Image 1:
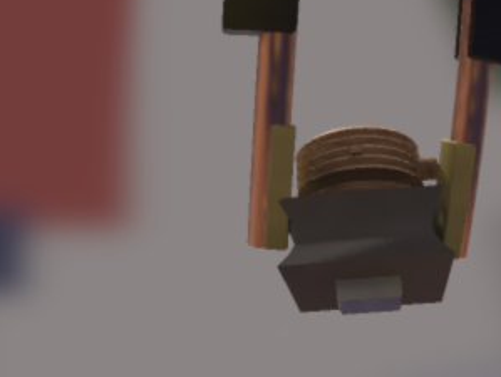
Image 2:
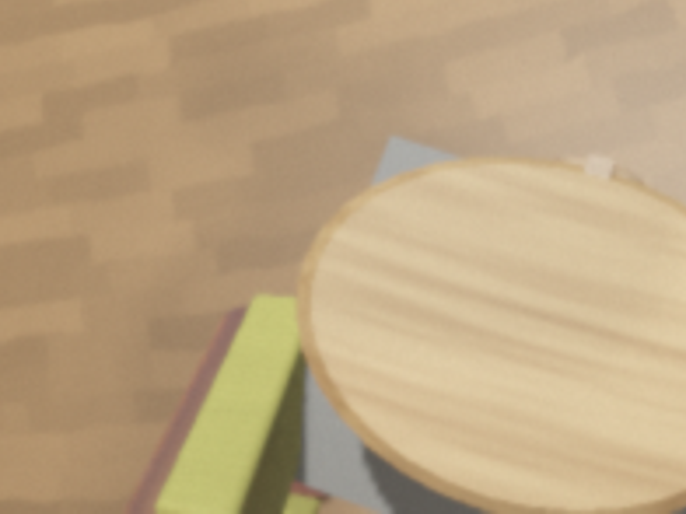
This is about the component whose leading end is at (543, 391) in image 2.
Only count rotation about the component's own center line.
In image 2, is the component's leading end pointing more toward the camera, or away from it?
Away

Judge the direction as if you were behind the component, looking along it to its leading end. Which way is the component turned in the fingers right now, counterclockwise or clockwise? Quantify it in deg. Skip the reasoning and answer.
Clockwise, 18°

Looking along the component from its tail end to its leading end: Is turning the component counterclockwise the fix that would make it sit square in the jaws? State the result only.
Yes

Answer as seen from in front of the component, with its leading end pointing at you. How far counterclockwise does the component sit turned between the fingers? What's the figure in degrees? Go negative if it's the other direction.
18
